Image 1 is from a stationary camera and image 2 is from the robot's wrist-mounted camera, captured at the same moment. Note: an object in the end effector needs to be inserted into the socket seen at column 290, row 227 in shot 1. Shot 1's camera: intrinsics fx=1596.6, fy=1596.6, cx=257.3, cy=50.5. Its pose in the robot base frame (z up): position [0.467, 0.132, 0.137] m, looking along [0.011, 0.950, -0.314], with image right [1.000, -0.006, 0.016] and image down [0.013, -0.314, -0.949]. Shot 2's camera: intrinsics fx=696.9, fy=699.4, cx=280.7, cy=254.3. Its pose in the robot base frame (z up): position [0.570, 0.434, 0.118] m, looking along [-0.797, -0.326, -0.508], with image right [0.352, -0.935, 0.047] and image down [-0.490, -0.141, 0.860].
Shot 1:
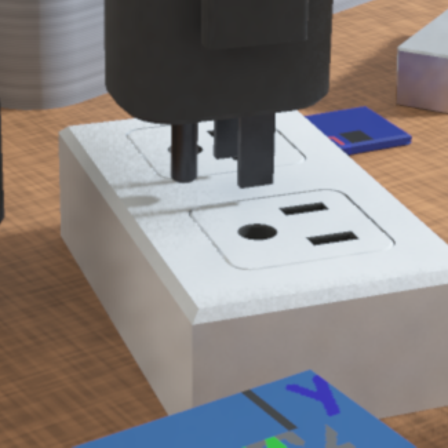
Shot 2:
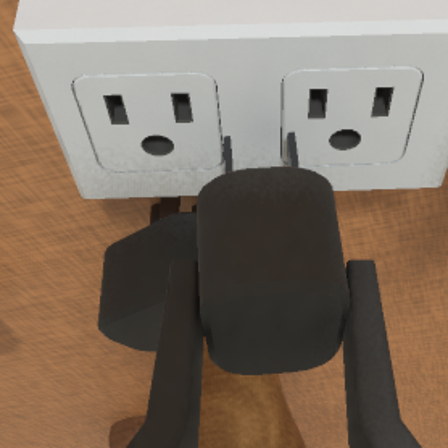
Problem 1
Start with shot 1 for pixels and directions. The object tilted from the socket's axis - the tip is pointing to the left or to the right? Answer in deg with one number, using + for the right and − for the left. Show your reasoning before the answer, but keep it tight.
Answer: Tip at (215, 174)
20 mm back along its center line: (217, 69)
If it were straight, that would be at (216, 67)
The difference has a component of 1.3 px to the right
At about 5.79 px/mm, that's 1.3 / 5.79 = 0.2 mm
Its tail end leans asin(0.2 / 20) = 1° that way, so its tip points to the left
So: -1
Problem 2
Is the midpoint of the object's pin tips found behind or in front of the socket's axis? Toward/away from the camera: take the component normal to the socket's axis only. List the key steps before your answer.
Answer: Shot 1: tip at (215, 174), socket at (290, 227)
Shot 2: tip at (259, 159), socket at (347, 121)
Let g be the gap along the axis, d the offset away from shot 1's camera, and s the offset to the right in shot 1
s ≈ -13.0 mm
In shot 1 it looks 8.8 mm out along the axis: 0.91 g + 0.42 d + 0.01 s = 8.8
In shot 2 it looks -19.0 mm across the axis (right is positive): -0.86 d + 0.51 s = -19.0
Solving: g = 3.2 mm, d = 14.4 mm
So: behind
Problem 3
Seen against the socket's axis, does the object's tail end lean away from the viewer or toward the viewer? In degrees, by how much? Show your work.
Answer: Tip at (215, 174)
20 mm back along its center line: (217, 69)
If it were straight, that would be at (216, 67)
The difference has a component of 1.5 px toward the viewer
At about 1.88 px/mm, that's 1.5 / 1.88 = 0.8 mm
Its tail end leans asin(0.8 / 20) = 2° that way, so its tip points away from the viewer
So: 2° toward
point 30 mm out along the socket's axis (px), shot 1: (294, 59)
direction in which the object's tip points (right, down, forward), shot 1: [-0.03, 0.94, 0.35]
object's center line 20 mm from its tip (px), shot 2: (267, 241)
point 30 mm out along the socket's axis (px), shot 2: (363, 248)
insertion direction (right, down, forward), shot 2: [-0.05, -0.86, 0.51]
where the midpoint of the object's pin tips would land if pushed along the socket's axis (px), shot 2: (259, 146)
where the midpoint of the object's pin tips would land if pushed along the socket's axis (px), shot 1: (215, 192)
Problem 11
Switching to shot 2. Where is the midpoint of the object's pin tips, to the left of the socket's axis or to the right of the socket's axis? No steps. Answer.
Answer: left
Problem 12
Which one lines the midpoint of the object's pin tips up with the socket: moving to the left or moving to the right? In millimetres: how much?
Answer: 18.6 mm right
